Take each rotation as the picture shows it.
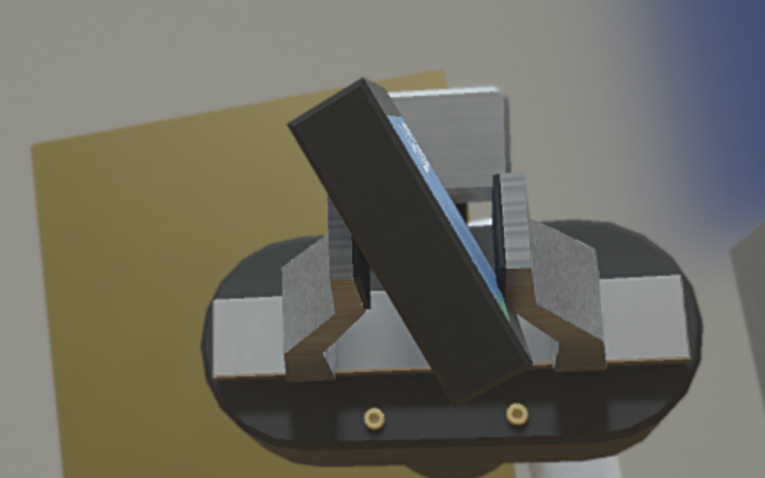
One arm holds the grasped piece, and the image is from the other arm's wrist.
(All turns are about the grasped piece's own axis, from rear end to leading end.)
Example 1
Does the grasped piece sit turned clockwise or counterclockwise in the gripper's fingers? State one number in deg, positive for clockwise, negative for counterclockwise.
-26.6
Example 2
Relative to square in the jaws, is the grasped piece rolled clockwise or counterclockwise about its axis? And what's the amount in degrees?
26.6° counterclockwise
